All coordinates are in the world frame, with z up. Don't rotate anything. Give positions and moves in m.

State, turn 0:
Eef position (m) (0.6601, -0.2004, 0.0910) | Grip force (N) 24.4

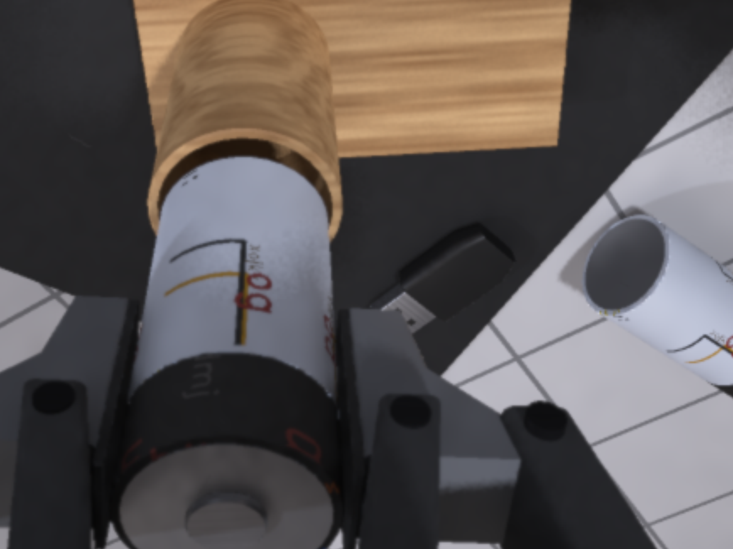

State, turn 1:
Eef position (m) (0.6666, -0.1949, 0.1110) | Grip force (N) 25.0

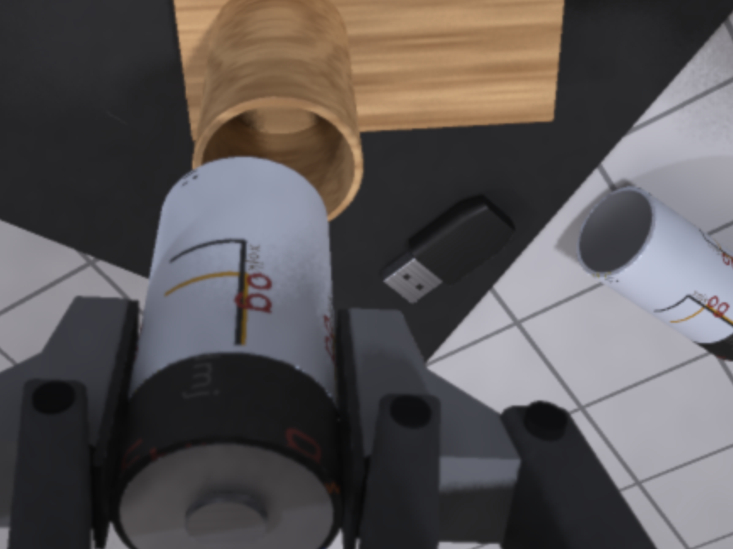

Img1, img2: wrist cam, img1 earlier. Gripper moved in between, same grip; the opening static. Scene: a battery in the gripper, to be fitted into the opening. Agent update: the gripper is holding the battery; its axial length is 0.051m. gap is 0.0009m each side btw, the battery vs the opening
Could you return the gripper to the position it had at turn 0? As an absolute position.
(0.6601, -0.2004, 0.0910)
